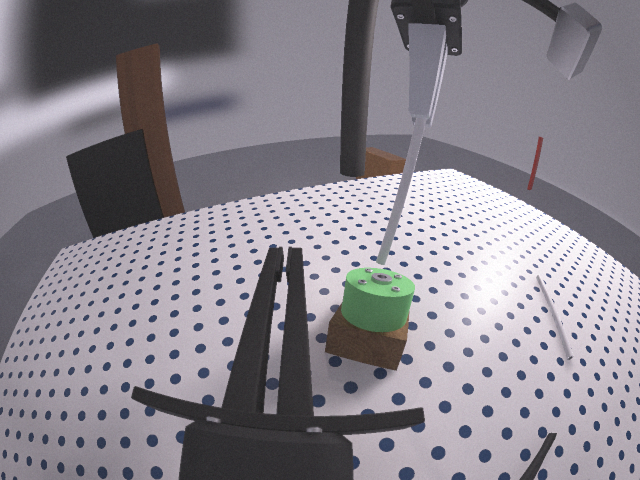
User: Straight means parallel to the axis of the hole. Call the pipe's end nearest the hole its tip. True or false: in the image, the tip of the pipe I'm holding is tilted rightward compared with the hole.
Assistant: False
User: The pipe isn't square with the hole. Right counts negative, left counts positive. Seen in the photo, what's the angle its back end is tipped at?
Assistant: -8°
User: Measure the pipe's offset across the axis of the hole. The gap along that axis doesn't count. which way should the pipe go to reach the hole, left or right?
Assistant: right
